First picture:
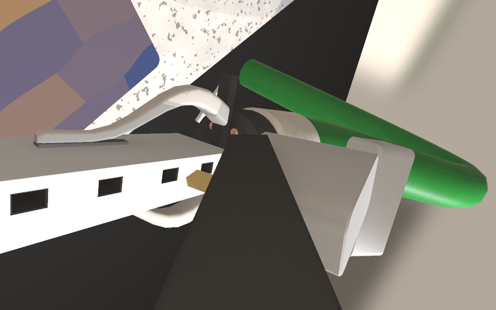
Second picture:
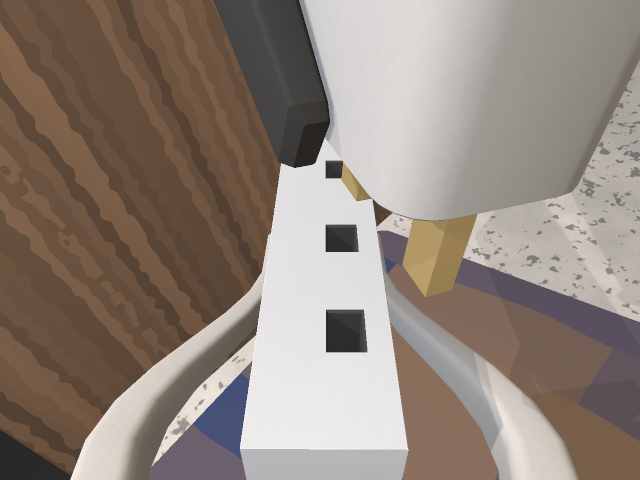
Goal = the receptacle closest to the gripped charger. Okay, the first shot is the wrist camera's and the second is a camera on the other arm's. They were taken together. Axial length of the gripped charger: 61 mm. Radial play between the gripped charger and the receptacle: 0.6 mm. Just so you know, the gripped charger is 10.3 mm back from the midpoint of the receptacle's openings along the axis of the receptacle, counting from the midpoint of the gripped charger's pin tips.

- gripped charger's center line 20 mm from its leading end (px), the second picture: (412, 107)
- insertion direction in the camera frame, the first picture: [-0.81, -0.28, 0.51]
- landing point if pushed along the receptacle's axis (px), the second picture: (383, 279)

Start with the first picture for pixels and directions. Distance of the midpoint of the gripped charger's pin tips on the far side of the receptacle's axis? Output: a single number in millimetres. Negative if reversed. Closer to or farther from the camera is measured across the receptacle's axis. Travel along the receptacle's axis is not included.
-2.4

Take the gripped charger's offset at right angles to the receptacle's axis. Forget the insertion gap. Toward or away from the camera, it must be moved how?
Away from the camera

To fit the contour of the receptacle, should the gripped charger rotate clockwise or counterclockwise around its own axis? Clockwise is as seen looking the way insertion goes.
clockwise

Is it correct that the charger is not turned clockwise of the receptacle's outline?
Yes
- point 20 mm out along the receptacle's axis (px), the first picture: (224, 187)
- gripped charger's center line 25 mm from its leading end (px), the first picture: (261, 179)
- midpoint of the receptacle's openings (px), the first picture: (190, 171)
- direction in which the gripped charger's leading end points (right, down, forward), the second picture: [-0.06, 0.76, 0.65]
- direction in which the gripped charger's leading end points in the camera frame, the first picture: [-0.84, -0.22, 0.49]
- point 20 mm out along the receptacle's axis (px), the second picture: (347, 174)
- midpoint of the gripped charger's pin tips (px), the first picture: (209, 164)

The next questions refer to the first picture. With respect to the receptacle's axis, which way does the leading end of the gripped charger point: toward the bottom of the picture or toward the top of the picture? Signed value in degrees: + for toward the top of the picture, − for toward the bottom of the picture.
-4

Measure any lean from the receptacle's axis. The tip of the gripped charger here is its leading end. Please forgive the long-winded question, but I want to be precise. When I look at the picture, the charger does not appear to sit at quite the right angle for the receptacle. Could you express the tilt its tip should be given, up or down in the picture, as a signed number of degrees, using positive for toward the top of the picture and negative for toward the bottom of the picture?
+4°

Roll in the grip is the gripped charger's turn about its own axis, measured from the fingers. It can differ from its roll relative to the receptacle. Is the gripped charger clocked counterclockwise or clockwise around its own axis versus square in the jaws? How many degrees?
2 degrees counterclockwise
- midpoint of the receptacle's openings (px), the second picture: (343, 278)
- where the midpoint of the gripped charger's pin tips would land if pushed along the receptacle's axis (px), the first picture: (192, 157)
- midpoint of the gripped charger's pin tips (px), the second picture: (388, 230)
